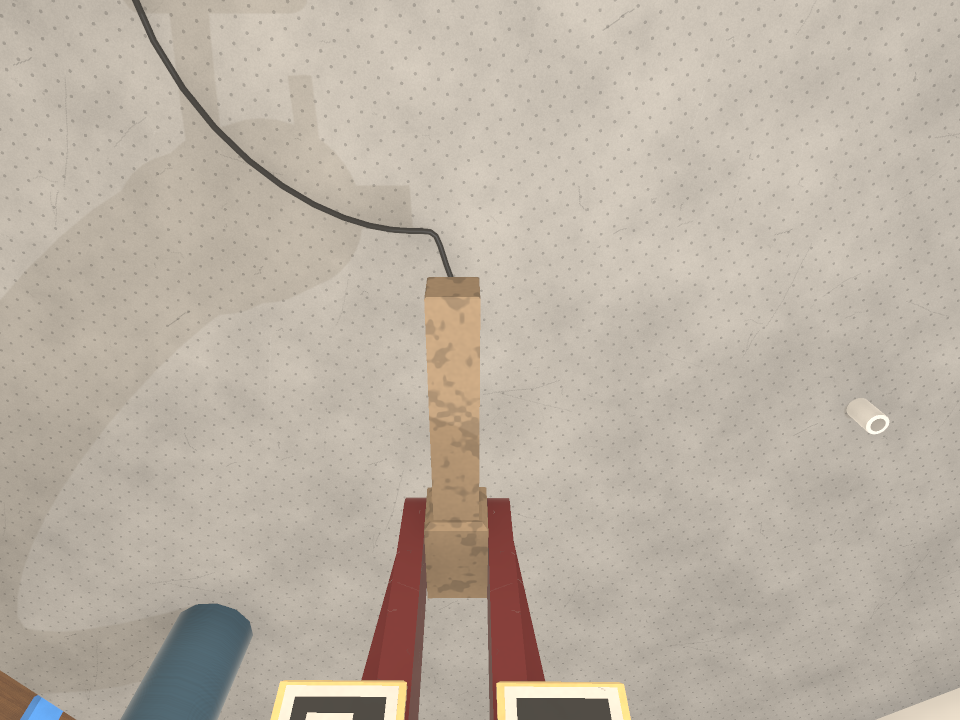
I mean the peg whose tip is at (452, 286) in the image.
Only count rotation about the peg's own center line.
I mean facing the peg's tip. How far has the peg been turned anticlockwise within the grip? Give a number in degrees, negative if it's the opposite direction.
1
